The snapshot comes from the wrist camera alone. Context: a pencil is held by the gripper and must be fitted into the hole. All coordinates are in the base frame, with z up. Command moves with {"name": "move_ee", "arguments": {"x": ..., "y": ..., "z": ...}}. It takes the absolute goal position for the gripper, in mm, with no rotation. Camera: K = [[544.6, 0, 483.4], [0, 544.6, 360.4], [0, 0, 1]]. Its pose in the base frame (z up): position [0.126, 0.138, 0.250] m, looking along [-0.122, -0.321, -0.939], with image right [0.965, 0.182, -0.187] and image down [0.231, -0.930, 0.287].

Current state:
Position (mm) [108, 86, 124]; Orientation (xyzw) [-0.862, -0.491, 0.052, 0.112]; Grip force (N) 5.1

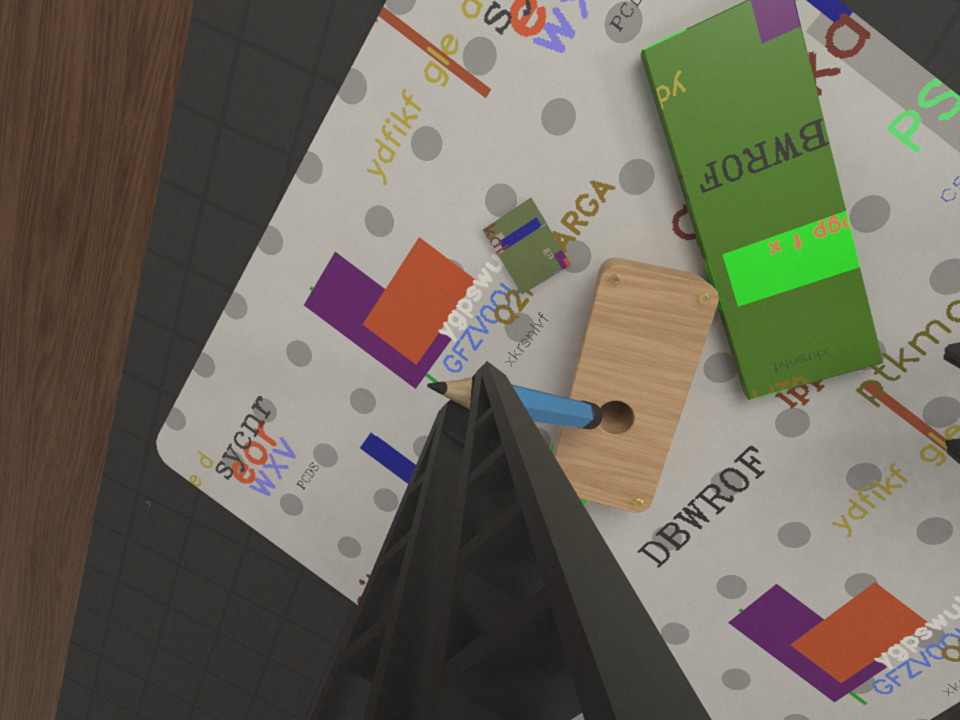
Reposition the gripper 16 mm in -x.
{"name": "move_ee", "arguments": {"x": 92, "y": 86, "z": 124}}
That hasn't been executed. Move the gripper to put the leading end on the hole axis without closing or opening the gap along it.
{"name": "move_ee", "arguments": {"x": 119, "y": 83, "z": 124}}
